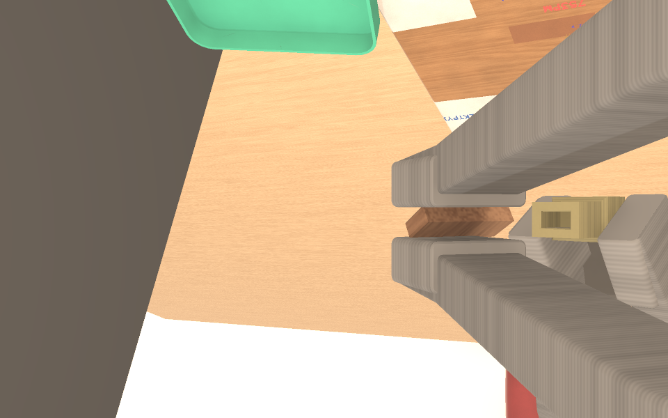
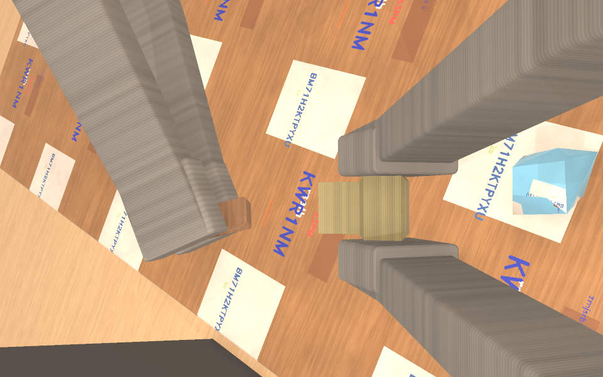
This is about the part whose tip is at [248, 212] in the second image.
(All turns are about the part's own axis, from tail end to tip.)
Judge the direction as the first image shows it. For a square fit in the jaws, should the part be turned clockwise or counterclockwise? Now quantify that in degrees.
Clockwise, 29.4 degrees
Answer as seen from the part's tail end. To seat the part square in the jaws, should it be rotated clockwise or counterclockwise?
Clockwise
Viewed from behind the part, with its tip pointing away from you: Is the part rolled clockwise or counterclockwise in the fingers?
Counterclockwise
